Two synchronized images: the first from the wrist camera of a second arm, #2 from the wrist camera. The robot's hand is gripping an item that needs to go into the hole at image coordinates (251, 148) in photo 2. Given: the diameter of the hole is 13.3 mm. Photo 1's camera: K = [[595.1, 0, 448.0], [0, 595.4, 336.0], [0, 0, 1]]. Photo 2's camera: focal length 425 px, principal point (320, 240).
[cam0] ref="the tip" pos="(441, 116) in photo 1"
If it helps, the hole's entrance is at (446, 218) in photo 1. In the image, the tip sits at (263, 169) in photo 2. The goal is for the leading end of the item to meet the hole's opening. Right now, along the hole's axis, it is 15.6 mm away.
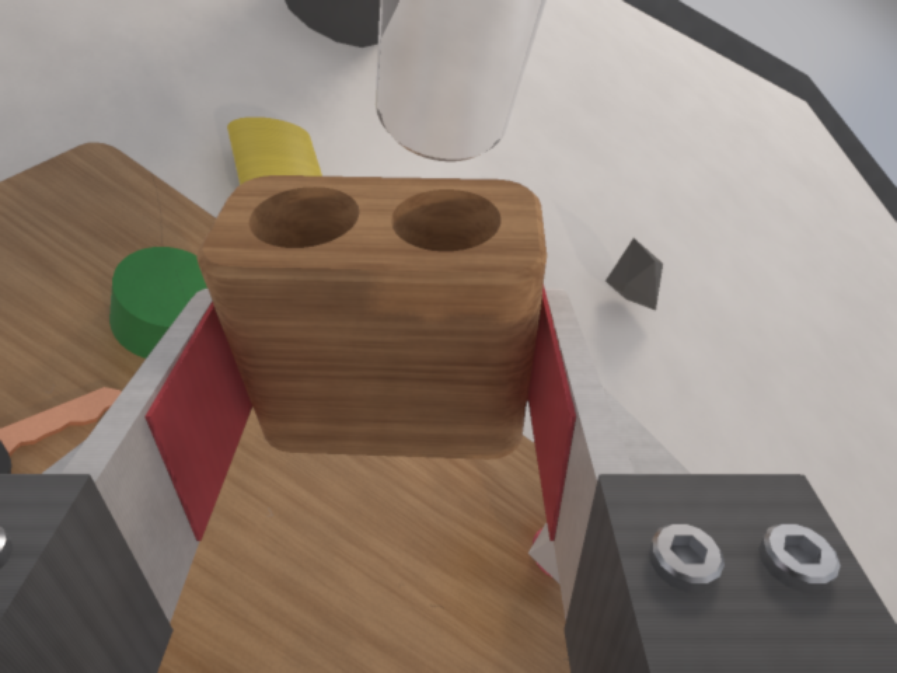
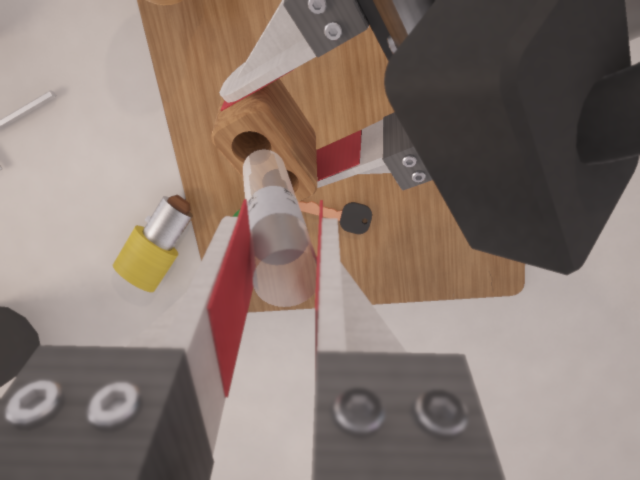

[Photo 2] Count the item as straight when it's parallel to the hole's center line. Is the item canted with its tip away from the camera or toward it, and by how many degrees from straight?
Tip away from the camera, 18.4°
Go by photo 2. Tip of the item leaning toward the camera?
No
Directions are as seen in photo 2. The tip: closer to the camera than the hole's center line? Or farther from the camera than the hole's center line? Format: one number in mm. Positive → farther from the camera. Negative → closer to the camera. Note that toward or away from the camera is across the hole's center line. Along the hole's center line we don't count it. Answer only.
-4.1
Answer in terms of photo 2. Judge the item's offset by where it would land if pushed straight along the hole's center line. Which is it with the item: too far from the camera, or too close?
Too close to the camera, 4.1 mm.
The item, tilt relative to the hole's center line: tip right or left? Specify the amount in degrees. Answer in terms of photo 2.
Left, 5.6°
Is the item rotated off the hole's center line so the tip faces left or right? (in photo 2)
Left
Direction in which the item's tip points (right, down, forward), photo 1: [-0.15, 0.46, 0.87]
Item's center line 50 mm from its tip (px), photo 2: (282, 252)
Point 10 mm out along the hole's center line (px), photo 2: (249, 166)
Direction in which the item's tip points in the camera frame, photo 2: [-0.19, -0.48, 0.86]
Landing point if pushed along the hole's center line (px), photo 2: (267, 140)
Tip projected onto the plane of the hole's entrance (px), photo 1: (443, 249)
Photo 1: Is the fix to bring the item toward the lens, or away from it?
Away from the lens, 6.2 mm.
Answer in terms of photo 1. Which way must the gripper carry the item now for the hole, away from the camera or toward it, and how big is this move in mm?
Away from the camera, 6.2 mm.
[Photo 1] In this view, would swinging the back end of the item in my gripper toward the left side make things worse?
No
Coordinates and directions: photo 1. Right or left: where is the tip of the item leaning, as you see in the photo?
left
